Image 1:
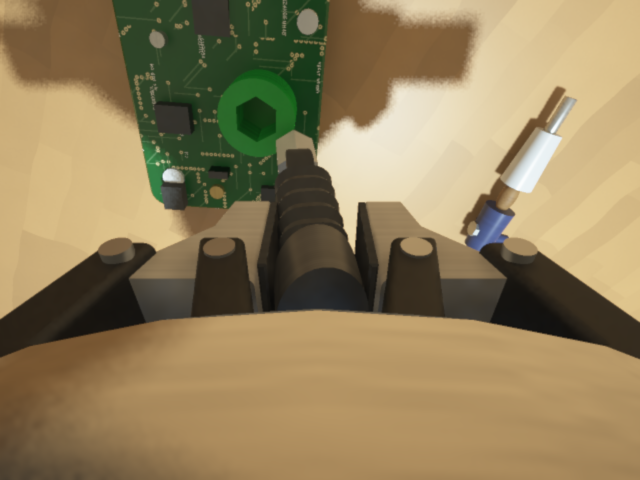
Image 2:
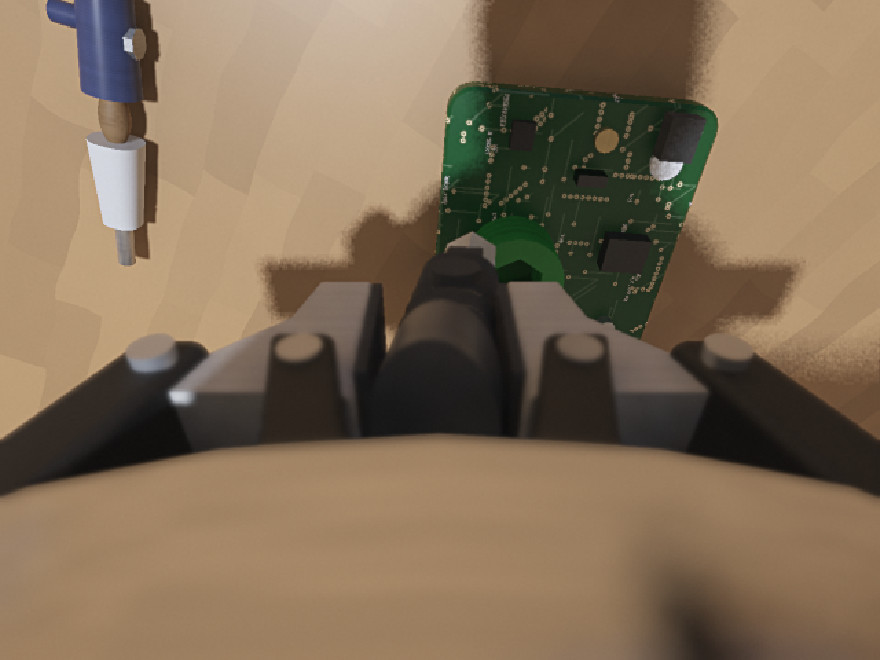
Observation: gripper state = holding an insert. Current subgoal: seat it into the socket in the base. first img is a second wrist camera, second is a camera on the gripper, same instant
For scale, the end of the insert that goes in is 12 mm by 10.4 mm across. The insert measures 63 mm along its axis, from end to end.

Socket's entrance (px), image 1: [256, 120]
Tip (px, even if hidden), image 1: [293, 146]
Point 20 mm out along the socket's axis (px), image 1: [245, 144]
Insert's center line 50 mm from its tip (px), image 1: [313, 267]
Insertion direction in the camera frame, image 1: [-0.01, -0.57, 0.82]
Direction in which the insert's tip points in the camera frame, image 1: [-0.12, -0.66, 0.74]
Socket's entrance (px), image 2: [515, 284]
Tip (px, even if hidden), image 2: [471, 256]
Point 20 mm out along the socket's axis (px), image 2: [527, 333]
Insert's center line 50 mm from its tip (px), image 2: [445, 379]
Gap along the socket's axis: 1.0 mm
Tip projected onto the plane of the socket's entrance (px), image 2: [471, 254]
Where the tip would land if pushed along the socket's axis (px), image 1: [294, 145]
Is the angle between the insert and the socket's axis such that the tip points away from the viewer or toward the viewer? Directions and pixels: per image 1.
Toward
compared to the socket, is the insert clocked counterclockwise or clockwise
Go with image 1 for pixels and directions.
counterclockwise
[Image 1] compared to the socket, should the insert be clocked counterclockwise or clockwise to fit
clockwise
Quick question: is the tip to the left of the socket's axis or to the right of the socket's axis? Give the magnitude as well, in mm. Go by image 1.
Right, 12.4 mm
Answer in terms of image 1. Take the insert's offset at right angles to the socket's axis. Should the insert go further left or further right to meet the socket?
left
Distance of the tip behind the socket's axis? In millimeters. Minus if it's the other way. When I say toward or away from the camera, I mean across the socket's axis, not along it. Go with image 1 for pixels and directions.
3.9
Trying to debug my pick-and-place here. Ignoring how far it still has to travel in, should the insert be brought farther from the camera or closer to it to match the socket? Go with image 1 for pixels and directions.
Closer
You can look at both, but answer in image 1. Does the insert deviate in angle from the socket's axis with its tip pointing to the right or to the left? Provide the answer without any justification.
Left
